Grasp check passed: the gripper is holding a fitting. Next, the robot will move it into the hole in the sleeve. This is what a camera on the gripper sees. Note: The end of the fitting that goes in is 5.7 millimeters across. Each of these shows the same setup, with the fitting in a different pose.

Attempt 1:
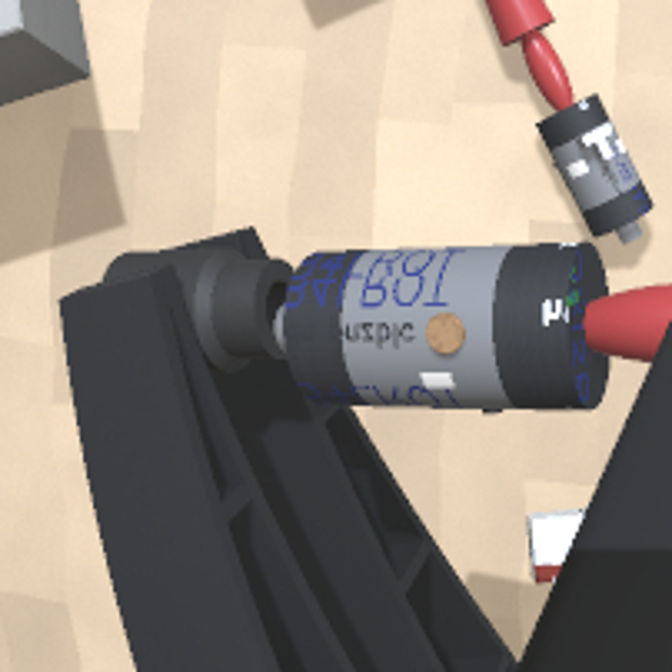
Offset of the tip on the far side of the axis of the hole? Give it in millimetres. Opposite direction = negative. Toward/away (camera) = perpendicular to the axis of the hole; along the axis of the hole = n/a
-2.9
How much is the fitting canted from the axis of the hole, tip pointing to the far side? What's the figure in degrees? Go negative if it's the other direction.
3

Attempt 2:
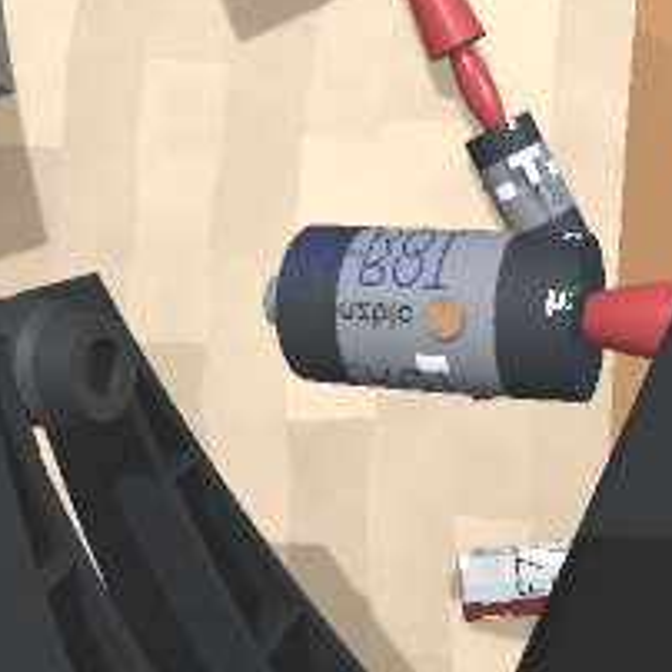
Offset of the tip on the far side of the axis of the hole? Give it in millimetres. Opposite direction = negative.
9.3
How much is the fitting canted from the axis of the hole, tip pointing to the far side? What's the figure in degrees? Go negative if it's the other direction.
-1

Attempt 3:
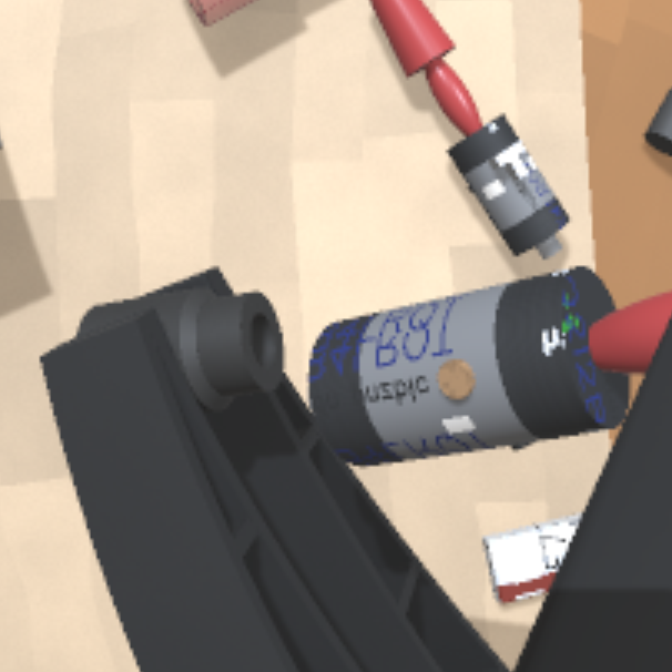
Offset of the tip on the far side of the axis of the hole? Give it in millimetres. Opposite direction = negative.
1.6
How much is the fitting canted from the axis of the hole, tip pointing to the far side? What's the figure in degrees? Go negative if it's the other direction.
16

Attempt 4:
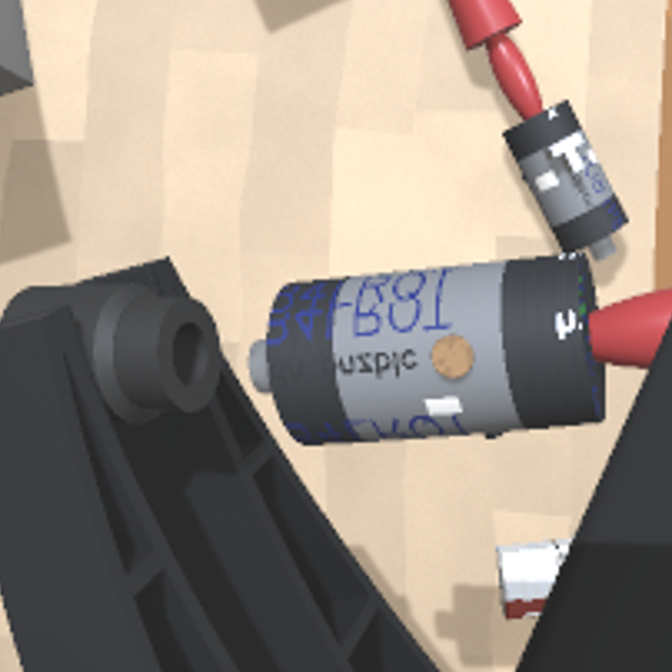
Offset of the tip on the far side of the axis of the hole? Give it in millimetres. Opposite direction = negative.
4.8
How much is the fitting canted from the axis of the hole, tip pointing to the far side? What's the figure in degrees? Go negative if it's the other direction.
-6

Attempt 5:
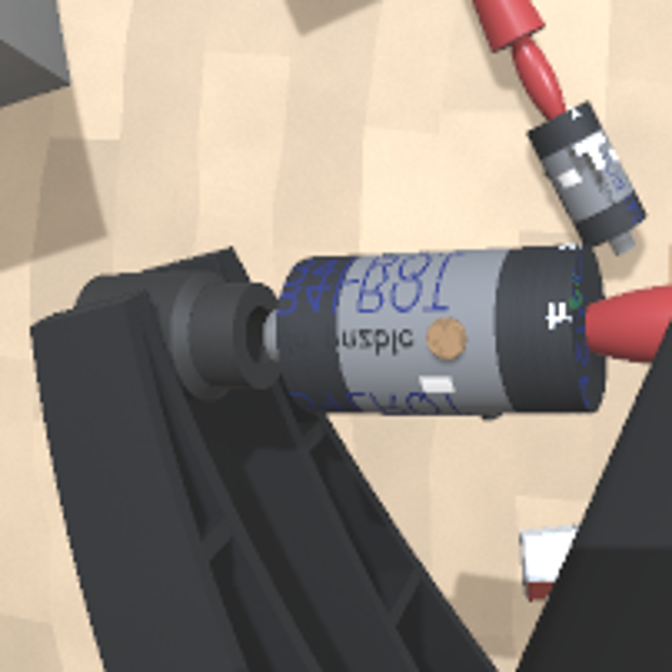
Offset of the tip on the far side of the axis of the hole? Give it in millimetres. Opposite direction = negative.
0.0
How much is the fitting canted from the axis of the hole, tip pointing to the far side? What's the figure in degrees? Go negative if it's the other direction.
0

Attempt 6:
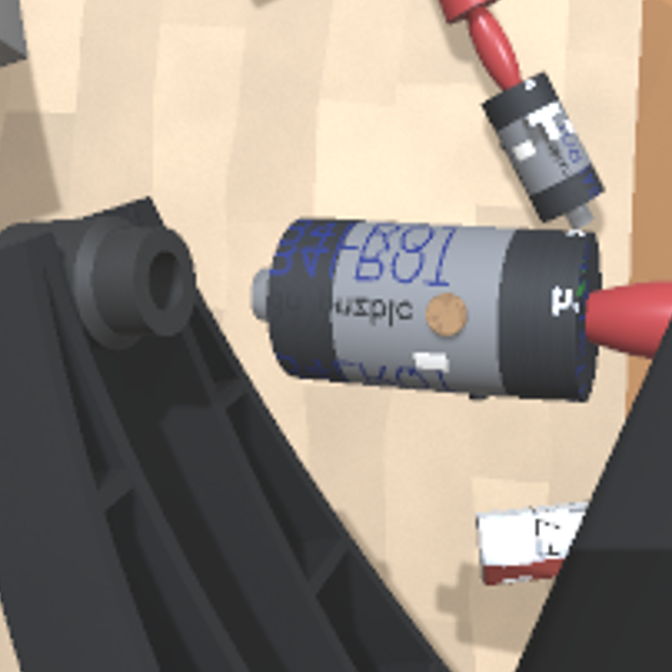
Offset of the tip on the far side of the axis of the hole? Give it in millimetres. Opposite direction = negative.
3.6
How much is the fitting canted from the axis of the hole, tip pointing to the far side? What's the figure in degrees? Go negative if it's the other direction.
-4

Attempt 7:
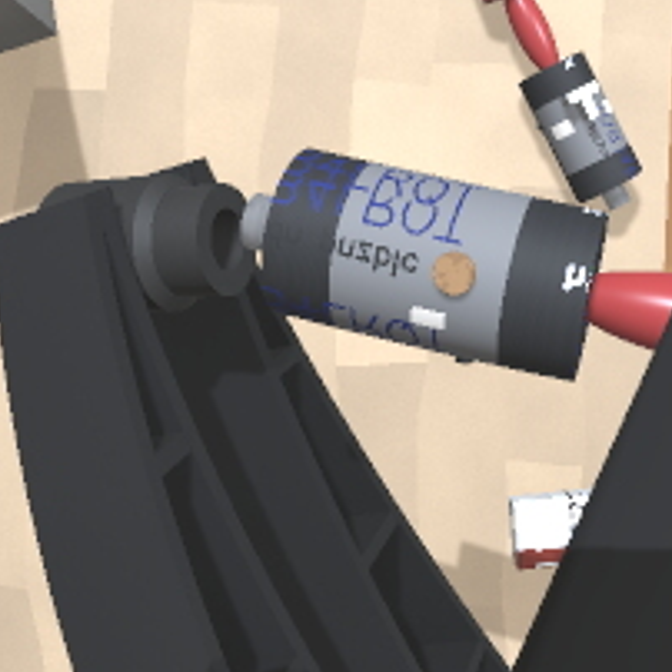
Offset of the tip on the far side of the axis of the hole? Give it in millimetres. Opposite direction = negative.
-1.0
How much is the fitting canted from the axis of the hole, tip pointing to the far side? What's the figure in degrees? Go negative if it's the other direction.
-8

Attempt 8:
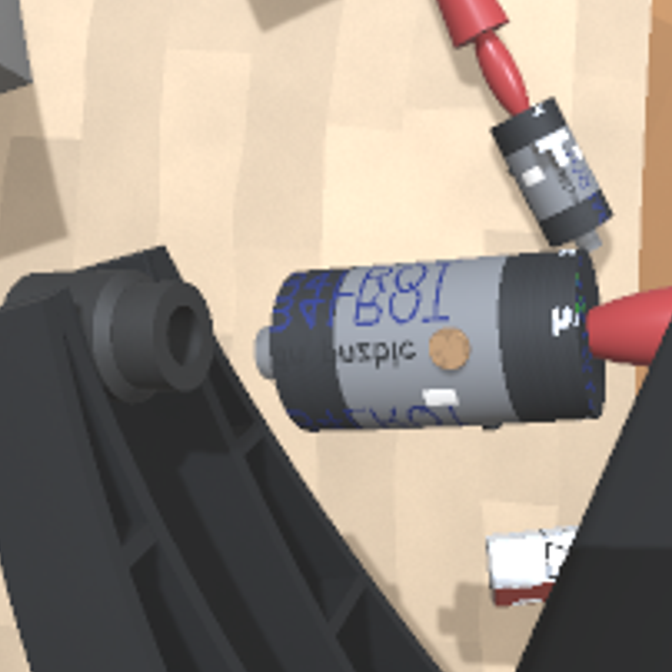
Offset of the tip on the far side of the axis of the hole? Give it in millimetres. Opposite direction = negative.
3.2
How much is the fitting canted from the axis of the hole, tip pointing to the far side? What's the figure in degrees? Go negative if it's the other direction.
-3
